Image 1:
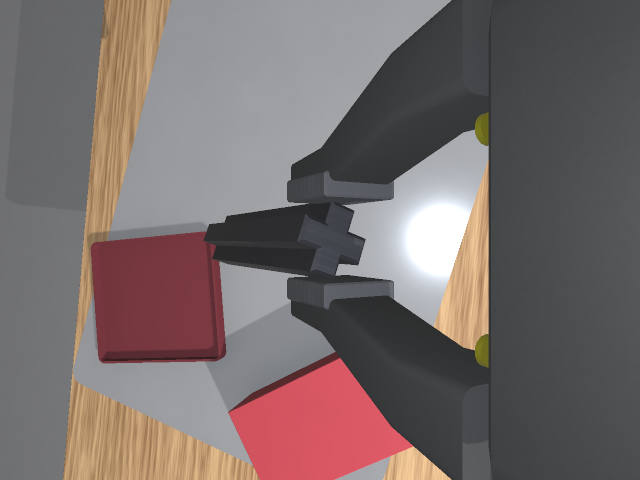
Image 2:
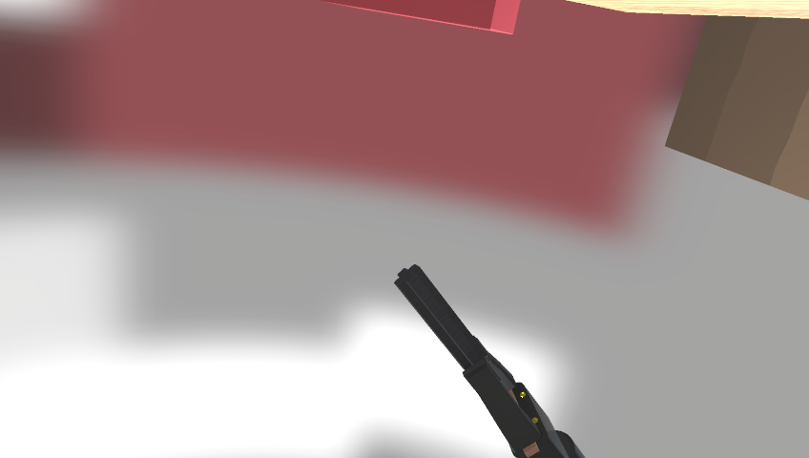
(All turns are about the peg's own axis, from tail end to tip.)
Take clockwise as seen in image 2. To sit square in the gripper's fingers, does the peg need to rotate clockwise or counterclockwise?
clockwise
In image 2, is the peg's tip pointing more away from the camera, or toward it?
toward
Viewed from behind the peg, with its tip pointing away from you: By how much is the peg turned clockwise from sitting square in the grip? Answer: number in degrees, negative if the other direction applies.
19
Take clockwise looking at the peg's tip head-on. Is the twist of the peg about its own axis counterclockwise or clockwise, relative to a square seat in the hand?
counterclockwise
